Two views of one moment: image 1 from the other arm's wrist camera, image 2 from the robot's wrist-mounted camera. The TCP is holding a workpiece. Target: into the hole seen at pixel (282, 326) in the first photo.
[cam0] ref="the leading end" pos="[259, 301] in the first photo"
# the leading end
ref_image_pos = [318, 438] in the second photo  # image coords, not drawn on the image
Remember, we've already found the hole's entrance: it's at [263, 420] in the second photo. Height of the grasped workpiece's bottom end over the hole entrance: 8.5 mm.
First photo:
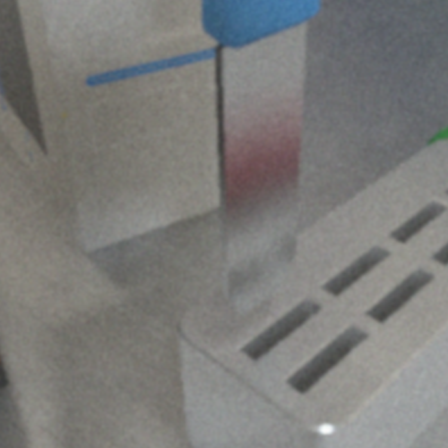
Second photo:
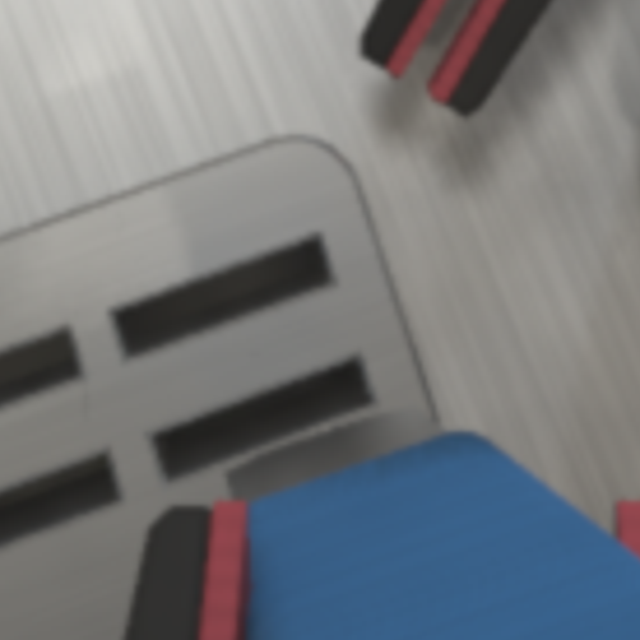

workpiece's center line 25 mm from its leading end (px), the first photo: [260, 200]
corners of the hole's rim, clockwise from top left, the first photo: [238, 347], [306, 295], [323, 306], [255, 359]
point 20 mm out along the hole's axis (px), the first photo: [285, 252]
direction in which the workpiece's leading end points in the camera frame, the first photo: [-0.03, 0.79, 0.61]
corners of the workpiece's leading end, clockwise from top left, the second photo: [263, 452], [370, 415], [373, 424], [265, 462]
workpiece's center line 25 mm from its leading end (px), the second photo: [337, 469]
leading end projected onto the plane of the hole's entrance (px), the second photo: [313, 429]
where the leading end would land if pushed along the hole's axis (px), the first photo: [259, 331]

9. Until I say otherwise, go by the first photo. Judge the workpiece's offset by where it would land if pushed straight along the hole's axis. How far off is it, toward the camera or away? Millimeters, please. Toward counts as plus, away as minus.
+1.6 mm

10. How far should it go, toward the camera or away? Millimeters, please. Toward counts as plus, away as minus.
-1.6 mm

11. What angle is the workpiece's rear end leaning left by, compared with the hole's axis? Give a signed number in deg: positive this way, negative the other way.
0

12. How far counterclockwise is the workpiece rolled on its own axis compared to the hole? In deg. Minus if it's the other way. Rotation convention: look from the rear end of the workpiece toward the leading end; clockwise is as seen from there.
-2

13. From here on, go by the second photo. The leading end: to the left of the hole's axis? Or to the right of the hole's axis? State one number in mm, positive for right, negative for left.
5.0

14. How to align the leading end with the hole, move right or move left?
left
